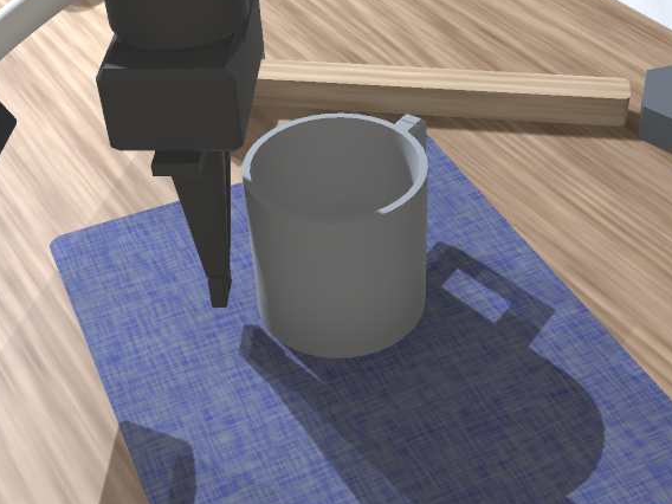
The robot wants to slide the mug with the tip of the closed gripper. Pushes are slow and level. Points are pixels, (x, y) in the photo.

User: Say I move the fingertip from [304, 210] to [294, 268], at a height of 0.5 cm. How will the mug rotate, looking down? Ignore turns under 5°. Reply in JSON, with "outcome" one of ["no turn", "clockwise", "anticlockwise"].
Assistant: {"outcome": "anticlockwise"}
